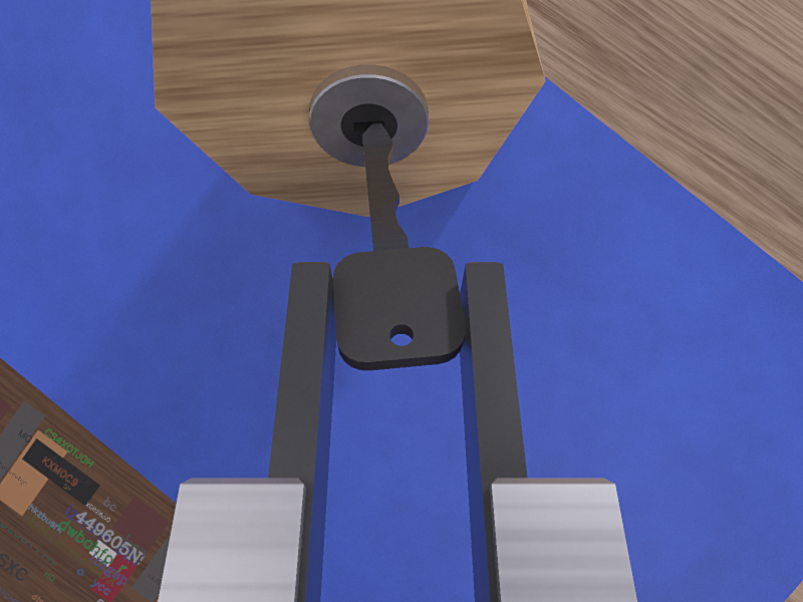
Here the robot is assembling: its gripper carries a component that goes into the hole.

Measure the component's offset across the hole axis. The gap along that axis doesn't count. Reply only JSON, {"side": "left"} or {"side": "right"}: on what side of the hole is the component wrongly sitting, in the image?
{"side": "right"}

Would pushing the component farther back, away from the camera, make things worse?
No

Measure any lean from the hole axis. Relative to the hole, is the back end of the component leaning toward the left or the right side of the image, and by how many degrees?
Toward the right side, 4 degrees
